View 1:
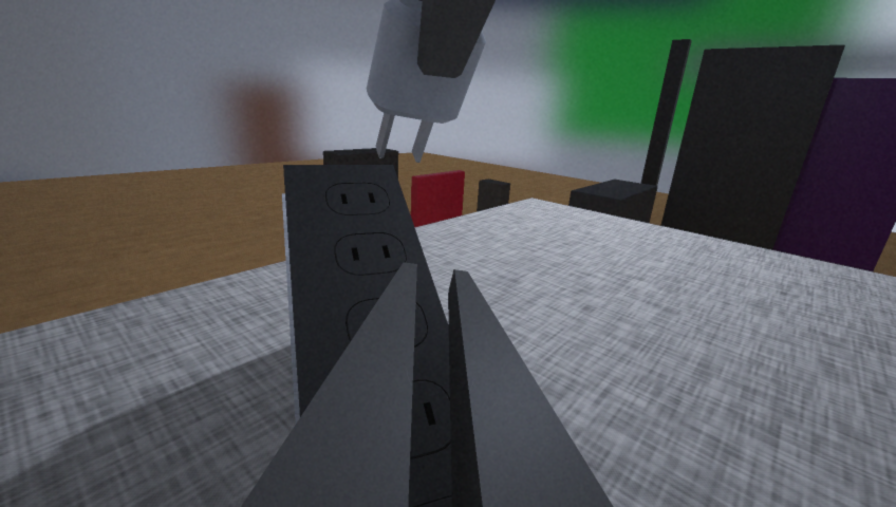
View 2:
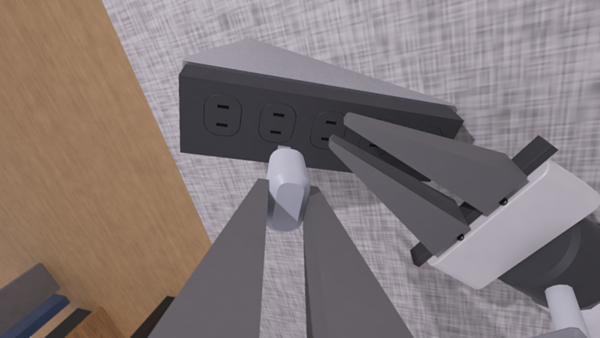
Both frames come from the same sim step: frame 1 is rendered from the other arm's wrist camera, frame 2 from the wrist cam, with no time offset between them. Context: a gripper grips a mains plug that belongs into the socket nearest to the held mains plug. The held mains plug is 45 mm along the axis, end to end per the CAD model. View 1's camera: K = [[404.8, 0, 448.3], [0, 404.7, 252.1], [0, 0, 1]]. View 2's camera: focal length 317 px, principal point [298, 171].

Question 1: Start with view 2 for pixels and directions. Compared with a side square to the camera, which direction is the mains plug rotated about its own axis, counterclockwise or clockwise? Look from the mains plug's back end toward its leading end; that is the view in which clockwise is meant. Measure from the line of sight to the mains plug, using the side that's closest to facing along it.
Clockwise

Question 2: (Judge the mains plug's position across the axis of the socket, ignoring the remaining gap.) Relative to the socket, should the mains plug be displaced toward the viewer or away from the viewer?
Away from the viewer

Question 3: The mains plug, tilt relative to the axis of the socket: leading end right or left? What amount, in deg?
Left, 1 degree

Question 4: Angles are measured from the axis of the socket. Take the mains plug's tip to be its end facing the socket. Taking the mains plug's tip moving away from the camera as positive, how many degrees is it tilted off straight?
8°

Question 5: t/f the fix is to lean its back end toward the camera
false
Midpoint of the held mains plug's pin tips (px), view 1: [397, 155]
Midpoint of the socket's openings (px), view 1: [370, 252]
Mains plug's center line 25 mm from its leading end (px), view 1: [418, 83]
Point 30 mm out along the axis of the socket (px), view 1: [376, 196]
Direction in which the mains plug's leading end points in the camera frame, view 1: [-0.33, 0.69, 0.64]
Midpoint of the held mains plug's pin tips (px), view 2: [282, 158]
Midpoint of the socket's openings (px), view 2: [277, 123]
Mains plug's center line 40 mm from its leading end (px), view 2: [286, 201]
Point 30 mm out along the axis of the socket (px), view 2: [278, 148]
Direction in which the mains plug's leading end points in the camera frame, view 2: [-0.09, -0.47, 0.88]
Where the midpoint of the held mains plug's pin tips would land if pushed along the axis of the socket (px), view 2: [279, 116]
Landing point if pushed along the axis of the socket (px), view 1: [384, 252]

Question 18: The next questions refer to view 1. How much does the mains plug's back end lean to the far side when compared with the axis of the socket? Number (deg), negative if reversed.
3
